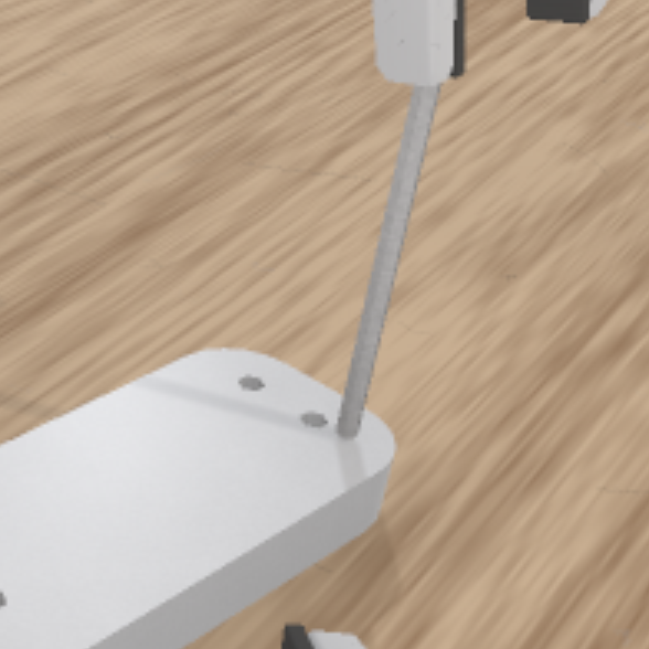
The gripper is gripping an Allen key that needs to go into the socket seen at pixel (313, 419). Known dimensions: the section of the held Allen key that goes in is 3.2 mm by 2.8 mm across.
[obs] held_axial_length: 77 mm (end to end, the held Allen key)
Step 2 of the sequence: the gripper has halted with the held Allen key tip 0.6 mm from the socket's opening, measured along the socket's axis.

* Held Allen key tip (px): x=346, y=433
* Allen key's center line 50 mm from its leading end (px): x=423, y=101
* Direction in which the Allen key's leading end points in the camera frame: [-0.05, 0.77, 0.64]
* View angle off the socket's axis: 57 deg
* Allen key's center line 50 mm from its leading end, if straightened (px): x=425, y=91
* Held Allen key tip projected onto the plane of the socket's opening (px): x=345, y=436
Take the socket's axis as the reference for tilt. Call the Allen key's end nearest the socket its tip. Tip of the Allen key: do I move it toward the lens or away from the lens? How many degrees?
Toward the lens, 3°
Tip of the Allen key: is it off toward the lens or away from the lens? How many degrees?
Away from the lens, 3°
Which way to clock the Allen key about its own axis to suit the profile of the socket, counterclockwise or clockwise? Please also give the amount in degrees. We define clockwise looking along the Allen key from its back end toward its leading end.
Hard to tell from this view: probably between 49 deg clockwise and 12 deg counterclockwise. I'd look again from closer, or from another side.
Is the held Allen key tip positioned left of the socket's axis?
No
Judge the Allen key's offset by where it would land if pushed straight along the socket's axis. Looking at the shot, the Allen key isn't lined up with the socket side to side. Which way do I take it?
Left
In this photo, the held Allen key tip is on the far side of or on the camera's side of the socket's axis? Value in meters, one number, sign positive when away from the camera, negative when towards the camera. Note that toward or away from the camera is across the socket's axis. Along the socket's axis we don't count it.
-0.0026
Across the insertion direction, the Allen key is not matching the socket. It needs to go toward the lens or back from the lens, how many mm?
Back from the lens, 2.6 mm.
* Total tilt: 3 deg
